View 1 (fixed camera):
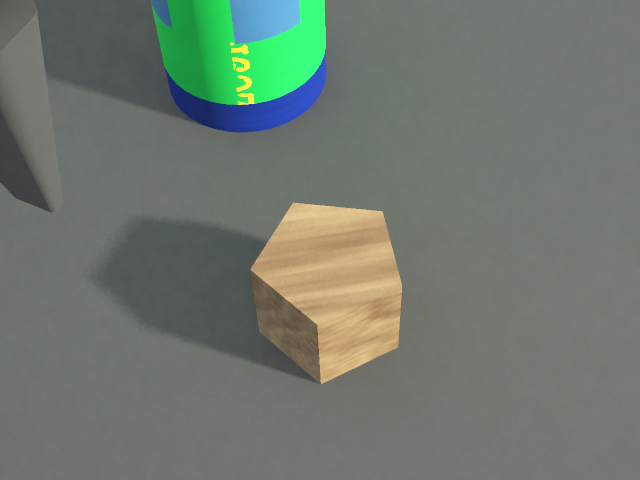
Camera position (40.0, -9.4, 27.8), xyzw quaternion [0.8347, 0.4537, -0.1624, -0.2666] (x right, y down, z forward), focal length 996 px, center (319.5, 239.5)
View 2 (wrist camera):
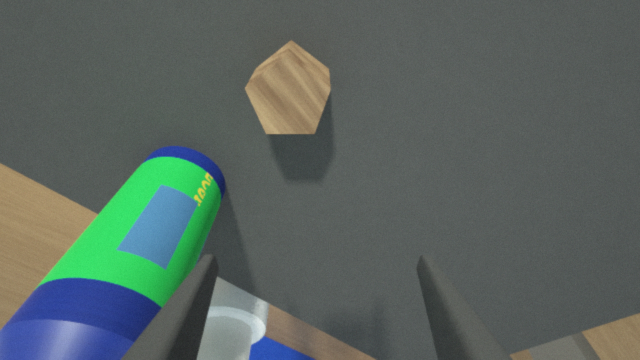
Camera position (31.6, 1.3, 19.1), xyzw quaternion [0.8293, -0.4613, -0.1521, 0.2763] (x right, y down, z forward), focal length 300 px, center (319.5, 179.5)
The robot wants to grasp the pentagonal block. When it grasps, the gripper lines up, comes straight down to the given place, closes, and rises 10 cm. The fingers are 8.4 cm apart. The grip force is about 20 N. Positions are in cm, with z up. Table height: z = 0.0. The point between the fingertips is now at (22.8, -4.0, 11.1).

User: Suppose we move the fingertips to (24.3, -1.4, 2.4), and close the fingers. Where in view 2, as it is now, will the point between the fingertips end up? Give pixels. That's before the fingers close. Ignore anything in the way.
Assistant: (293, 115)

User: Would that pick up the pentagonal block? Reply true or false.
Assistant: true

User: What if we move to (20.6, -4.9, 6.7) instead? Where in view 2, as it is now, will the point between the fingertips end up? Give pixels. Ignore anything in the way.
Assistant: (310, 227)

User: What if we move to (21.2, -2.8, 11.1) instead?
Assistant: (274, 272)

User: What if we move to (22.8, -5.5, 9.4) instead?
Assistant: (344, 242)

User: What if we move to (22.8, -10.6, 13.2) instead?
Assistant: (448, 352)
